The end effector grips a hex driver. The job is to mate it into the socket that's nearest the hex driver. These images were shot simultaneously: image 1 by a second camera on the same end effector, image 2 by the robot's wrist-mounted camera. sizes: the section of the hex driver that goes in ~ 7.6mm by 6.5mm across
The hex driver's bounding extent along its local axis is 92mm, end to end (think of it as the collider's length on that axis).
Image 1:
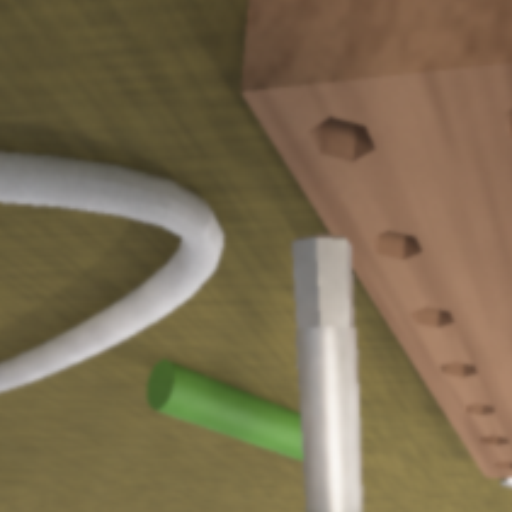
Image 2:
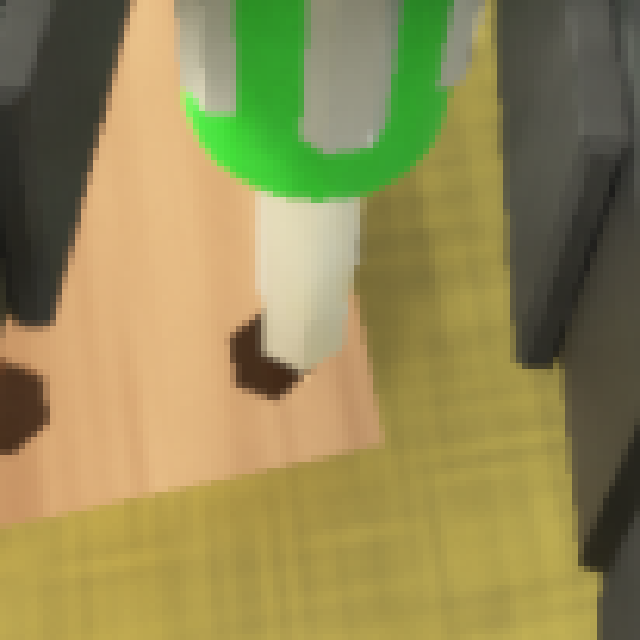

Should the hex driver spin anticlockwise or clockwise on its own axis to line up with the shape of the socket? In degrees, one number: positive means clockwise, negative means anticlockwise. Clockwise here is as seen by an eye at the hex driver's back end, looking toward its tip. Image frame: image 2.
-10

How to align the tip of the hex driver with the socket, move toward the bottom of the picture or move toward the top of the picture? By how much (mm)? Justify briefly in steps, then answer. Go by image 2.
Tip at (302, 330), socket at (270, 354)
Gap along the axis ≈ 11.3 mm
Pushed straight in, it lands at (288, 343)
Its miss has a component of 11.3 px toward the top of the picture
Scale that way ≈ 11.66 px/mm
Offset = 11.3 / 11.66 = 1.0 mm
Answer: 1.0 mm down

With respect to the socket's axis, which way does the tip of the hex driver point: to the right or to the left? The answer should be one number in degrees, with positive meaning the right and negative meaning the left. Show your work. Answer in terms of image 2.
Tip at (302, 330)
30 mm back along its center line: (313, 137)
If it were straight, that would be at (356, 279)
The difference has a component of 40.4 px to the left
At about 15.33 px/mm, that's 40.4 / 15.33 = 2.6 mm
Its back end leans asin(2.6 / 30) = 5° that way, so its tip points to the right
Answer: 5

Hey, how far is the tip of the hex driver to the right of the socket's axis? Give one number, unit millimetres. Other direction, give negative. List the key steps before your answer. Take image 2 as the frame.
Tip at (302, 330), socket at (270, 354)
Gap along the axis ≈ 11.3 mm
Pushed straight in, it lands at (288, 343)
Its miss has a component of 17.4 px to the right
Scale that way ≈ 11.03 px/mm
Offset = 17.4 / 11.03 = 1.6 mm
Answer: 1.6

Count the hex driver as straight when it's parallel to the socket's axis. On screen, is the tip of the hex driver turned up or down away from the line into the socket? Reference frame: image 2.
down

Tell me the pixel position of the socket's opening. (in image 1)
(342, 140)

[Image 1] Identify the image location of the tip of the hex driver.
(321, 239)

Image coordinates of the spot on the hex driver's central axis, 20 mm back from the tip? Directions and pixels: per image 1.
(330, 414)

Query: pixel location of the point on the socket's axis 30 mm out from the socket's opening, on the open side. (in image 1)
(319, 393)

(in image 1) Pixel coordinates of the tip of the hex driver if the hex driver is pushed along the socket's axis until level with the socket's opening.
(330, 144)

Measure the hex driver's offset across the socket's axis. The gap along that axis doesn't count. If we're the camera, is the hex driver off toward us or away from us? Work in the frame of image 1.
away from us
